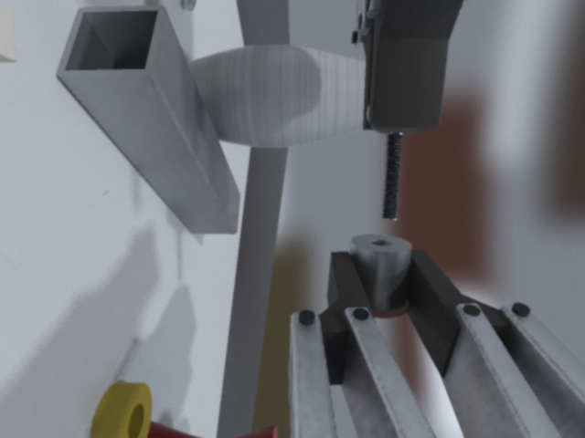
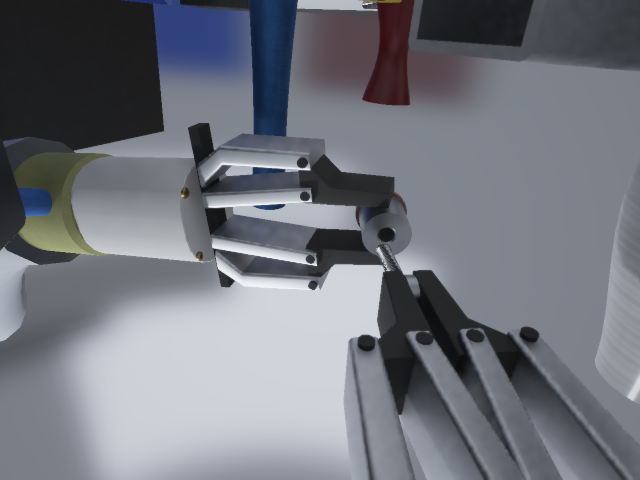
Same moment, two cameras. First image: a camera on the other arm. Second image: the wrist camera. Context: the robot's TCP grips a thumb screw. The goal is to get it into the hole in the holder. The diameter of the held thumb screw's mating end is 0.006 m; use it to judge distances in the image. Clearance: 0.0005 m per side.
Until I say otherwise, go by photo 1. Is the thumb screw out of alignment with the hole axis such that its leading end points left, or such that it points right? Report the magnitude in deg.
2 deg right
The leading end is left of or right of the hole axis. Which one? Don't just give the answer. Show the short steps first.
Leading end at (389, 219), hole at (380, 242)
Gap along the axis ≈ 9.4 mm
Pushed straight in, it lands at (386, 244)
Its miss has a component of 6.1 px right
Scale that way ≈ 2.86 px/mm
Offset = 6.1 / 2.86 = 2.1 mm
So: Right
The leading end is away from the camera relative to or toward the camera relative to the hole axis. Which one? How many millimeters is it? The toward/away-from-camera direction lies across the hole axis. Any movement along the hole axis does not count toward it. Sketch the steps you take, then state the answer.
Photo 1: leading end at (389, 219), hole at (380, 242)
Photo 2: leading end at (383, 249), hole at (386, 235)
Let g be the gap along the axis, d the offset away from photo 1's camera, and s the offset to the right in photo 1
s ≈ 2.1 mm
In photo 1 it looks 8.4 mm out along the axis: 0.96 g + 0.28 d = 8.4
In photo 2 it looks -3.0 mm across the axis (right is positive): 0.83 d - 0.55 s = -3.0
Solving: g = 9.4 mm, d = -2.2 mm
So: 2.2 mm toward
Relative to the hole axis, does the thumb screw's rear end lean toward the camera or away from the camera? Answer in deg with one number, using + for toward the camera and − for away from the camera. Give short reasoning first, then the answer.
If it were straight, the thumb screw would be seen about 77° from end-on
It's seen about 84° from end-on
Its rear end leans 84 - 77 = 7° away from the camera, so its leading end points toward the camera
So: -7
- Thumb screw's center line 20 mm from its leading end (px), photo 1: (393, 161)
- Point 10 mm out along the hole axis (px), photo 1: (383, 215)
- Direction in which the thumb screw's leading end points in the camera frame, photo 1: [-0.03, 0.99, 0.13]
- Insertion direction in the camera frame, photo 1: [-0.03, 0.97, 0.24]
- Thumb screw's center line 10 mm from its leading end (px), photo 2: (388, 261)
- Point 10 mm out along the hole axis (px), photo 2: (389, 246)
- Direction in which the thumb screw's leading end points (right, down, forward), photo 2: [-0.11, -0.48, 0.87]
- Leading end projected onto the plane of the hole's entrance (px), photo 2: (380, 238)
